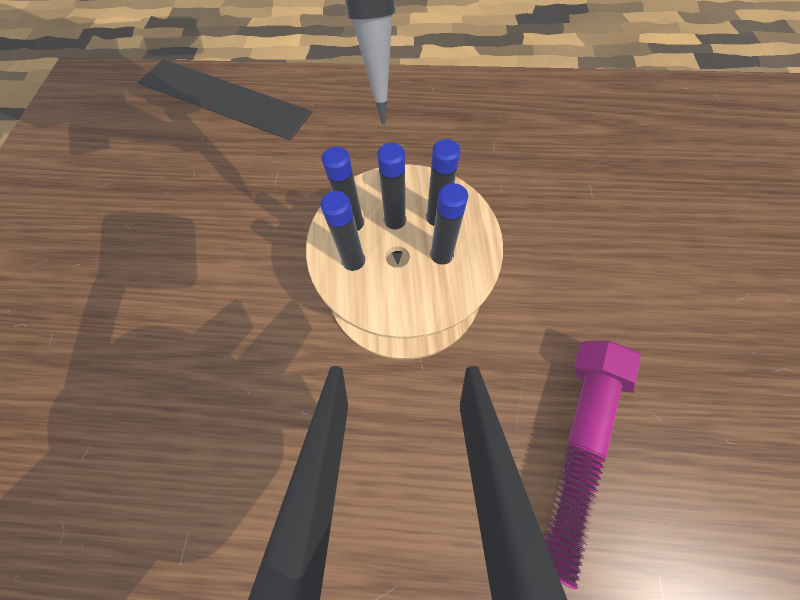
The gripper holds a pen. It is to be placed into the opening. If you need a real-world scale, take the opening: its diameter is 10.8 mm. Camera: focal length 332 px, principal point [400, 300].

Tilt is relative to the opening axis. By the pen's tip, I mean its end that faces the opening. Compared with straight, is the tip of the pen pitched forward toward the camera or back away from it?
The tip is pitched forward toward the camera.

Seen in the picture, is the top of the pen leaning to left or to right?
left

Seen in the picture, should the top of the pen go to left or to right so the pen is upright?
right

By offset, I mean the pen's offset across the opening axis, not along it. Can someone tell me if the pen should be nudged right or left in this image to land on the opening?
It should be nudged right.

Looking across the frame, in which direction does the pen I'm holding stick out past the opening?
To the left.
